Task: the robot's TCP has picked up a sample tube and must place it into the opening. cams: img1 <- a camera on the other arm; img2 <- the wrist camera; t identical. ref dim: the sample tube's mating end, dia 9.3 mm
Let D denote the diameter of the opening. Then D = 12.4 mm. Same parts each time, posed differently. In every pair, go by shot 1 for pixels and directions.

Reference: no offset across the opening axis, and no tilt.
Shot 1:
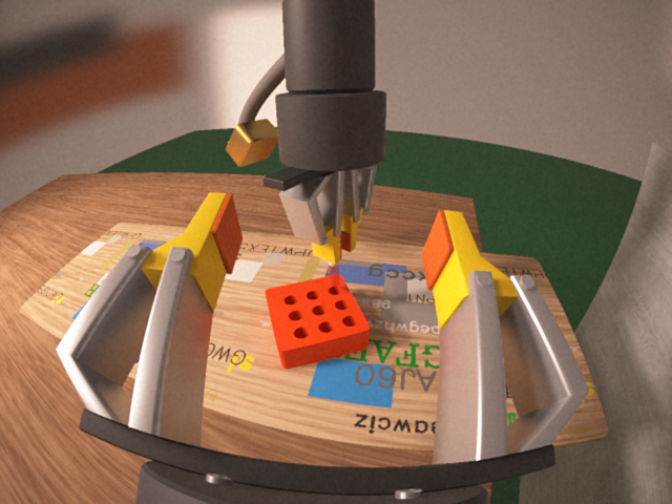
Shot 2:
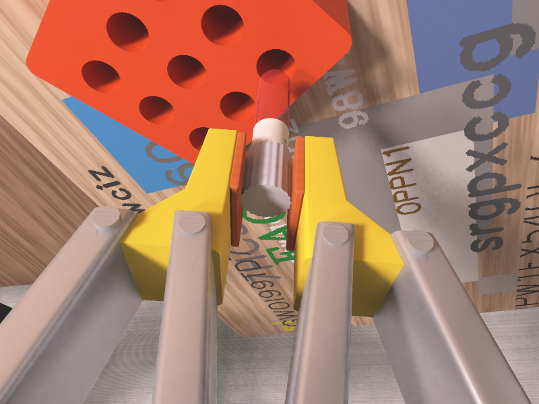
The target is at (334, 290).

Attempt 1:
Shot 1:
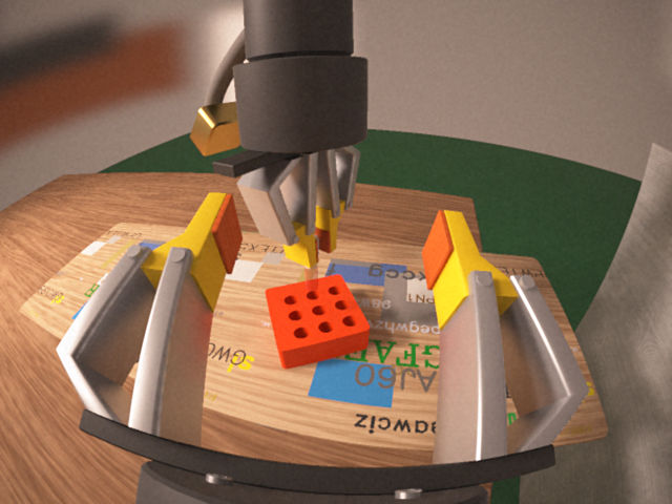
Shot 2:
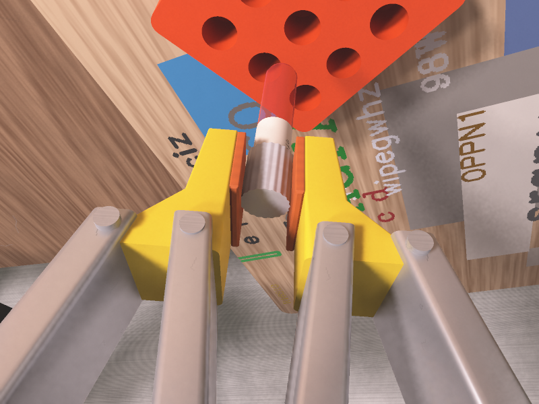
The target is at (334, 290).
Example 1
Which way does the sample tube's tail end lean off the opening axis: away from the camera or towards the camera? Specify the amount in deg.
towards, 5°
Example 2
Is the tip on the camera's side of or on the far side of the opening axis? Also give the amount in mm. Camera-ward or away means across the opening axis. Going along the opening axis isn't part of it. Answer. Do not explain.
camera's side, 28.8 mm
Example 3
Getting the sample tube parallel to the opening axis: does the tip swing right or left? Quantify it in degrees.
right, 2°
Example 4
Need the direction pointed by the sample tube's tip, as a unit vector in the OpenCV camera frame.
[-0.01, 0.79, 0.61]
